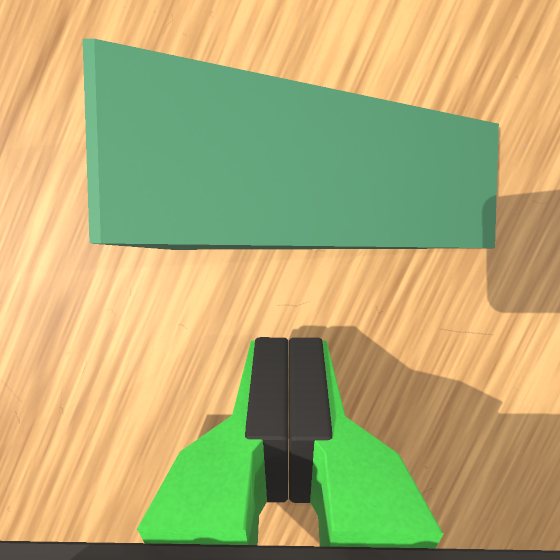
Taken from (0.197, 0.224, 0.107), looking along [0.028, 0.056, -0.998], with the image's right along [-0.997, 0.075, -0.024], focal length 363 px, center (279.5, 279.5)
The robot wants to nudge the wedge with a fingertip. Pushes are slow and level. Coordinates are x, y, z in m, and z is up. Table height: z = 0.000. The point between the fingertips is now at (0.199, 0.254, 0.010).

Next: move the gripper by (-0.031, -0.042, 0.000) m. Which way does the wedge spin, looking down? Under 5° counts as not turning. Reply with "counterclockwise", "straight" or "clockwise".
counterclockwise

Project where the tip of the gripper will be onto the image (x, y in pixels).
(393, 205)

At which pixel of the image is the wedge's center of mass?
(281, 178)

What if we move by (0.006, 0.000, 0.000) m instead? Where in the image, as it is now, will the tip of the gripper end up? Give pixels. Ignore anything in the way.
(268, 372)

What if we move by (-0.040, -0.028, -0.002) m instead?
(430, 256)

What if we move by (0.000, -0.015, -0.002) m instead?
(284, 314)

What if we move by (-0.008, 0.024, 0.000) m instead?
(324, 454)
